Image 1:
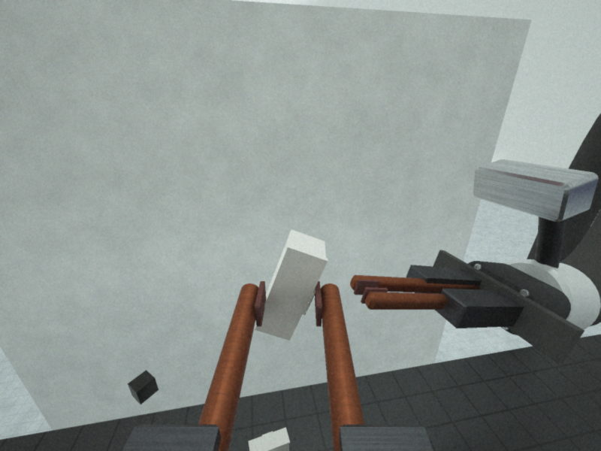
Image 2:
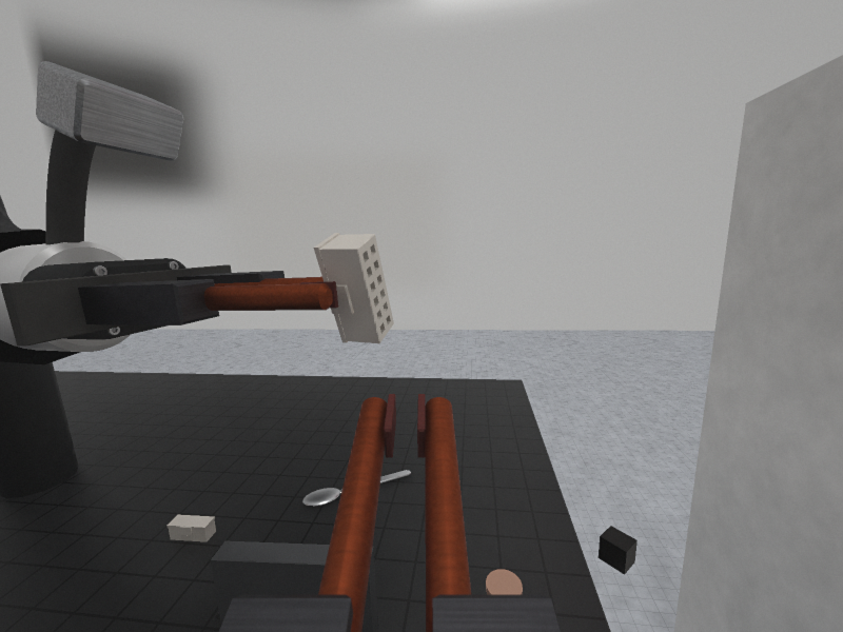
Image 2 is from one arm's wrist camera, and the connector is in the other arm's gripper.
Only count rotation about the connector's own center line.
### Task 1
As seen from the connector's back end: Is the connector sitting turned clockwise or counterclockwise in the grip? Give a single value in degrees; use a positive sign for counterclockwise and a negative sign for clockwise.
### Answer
-20

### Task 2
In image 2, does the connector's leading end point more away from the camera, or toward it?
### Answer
Toward

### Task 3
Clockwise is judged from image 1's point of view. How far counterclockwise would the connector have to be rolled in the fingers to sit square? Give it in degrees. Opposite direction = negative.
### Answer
20

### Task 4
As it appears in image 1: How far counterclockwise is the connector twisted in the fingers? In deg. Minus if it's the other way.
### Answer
-20
